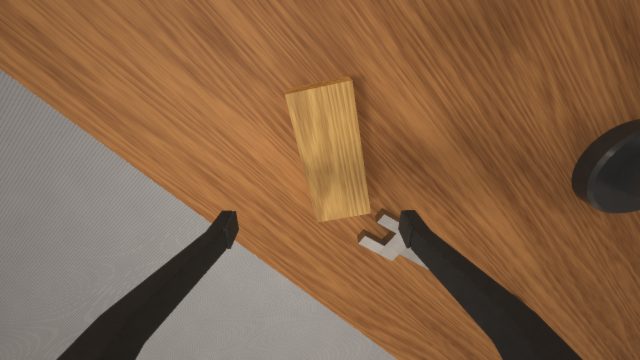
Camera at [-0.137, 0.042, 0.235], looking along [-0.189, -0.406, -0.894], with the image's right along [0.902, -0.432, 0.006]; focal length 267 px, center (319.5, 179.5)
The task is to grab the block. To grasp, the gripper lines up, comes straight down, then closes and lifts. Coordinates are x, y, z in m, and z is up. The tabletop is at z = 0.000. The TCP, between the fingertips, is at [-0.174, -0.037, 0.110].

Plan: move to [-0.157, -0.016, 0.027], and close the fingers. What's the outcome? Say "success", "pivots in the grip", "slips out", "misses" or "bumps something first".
success

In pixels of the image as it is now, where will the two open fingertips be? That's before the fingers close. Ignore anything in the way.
[270, 132] and [384, 131]
